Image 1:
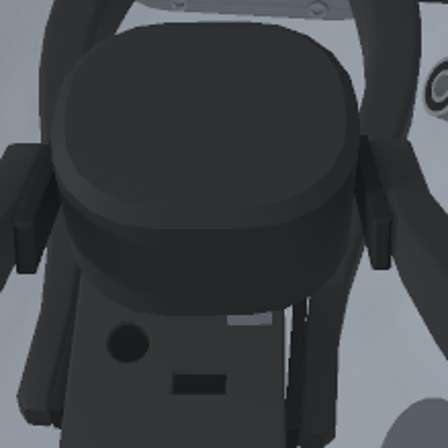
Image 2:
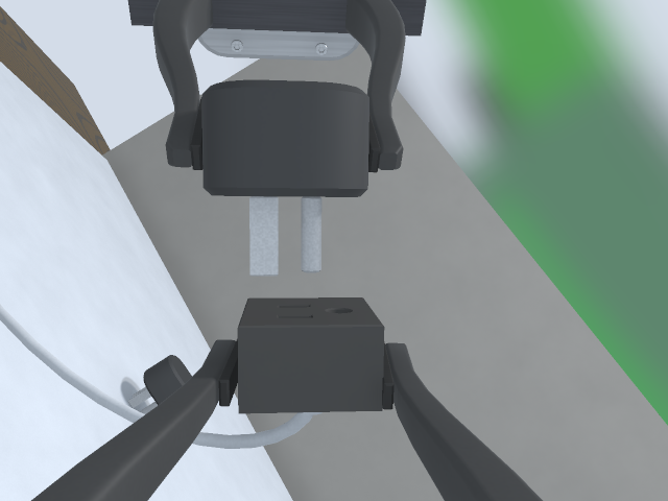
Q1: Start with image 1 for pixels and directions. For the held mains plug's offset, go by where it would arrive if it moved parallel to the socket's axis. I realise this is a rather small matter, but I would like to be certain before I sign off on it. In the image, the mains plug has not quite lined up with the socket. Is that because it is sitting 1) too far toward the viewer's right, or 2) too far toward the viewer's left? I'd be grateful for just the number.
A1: 1

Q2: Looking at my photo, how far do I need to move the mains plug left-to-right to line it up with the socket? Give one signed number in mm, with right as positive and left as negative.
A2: -7.6 mm

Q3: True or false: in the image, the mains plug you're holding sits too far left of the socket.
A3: False

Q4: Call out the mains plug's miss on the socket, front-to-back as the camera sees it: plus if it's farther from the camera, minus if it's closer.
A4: +3.5 mm

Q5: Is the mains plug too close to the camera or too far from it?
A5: Too far

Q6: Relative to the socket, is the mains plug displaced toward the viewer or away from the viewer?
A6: Away from the viewer
